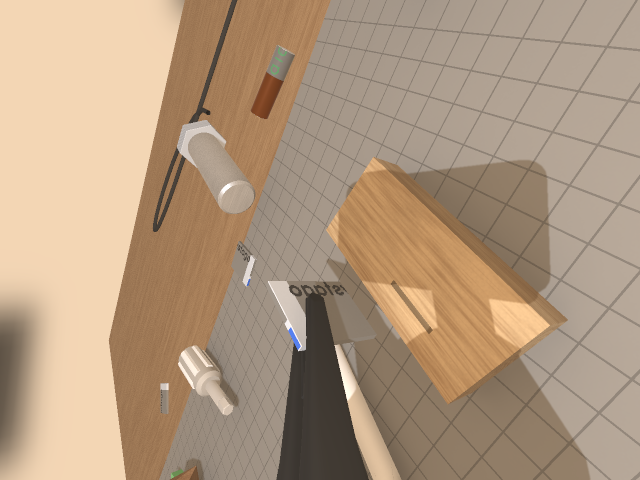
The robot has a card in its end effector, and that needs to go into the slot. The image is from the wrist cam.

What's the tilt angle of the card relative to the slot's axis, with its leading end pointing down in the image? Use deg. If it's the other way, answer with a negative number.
1
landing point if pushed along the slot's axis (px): (398, 304)
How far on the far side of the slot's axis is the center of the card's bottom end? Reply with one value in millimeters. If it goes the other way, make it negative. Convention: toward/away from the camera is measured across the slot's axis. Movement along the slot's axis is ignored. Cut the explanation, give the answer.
5.4
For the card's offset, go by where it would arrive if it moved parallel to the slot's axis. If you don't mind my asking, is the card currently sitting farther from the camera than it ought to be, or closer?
farther
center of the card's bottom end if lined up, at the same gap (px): (367, 309)
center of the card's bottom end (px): (355, 308)
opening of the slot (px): (410, 305)
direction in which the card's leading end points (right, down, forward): [0.75, 0.11, 0.65]
